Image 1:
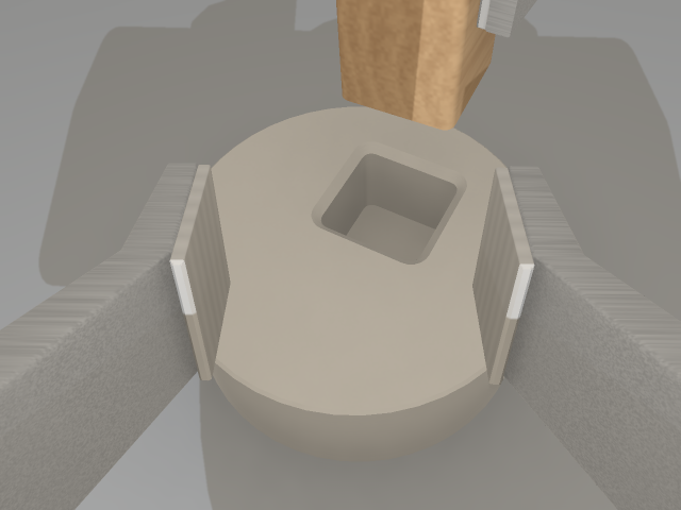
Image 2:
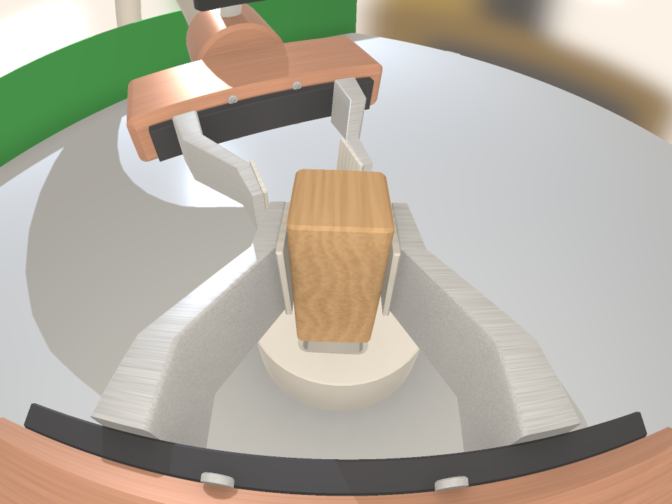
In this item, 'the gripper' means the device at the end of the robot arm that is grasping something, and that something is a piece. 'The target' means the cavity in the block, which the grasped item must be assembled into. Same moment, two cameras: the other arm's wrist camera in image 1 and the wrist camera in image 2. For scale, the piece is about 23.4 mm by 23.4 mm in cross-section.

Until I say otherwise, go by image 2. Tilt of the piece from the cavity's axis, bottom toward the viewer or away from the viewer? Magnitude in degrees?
1° away
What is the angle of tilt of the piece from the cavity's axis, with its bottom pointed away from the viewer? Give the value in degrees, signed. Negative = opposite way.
1
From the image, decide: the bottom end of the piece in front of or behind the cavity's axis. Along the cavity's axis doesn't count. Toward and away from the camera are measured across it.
in front
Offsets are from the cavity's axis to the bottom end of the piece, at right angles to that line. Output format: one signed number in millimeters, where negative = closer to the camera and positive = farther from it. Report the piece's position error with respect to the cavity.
-11.8
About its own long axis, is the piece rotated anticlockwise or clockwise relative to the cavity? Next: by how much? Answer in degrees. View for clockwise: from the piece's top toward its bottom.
2° anticlockwise
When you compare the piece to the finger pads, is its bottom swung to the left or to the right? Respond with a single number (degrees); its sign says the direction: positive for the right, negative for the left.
-2
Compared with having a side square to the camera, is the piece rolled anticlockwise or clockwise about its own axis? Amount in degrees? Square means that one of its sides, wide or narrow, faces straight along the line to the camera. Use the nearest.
2° anticlockwise
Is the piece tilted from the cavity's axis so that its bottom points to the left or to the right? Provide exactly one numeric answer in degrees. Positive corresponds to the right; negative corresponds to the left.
-1
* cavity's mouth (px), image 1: [389, 198]
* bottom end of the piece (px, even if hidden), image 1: [417, 80]
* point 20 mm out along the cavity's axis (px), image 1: [391, 136]
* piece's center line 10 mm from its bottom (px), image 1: [419, 38]
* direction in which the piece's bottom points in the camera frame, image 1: [0.05, 0.57, 0.82]
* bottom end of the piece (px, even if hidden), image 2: [334, 312]
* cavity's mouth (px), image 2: [334, 323]
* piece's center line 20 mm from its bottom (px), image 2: [336, 274]
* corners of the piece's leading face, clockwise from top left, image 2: [303, 285], [365, 288], [368, 341], [299, 339]
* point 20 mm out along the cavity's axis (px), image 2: [335, 293]
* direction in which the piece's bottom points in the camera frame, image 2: [-0.03, 0.70, 0.71]
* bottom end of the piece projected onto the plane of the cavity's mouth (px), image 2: [333, 348]
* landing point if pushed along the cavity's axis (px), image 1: [411, 162]
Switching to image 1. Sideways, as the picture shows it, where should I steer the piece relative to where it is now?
Further left
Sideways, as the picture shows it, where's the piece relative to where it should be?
Too far right
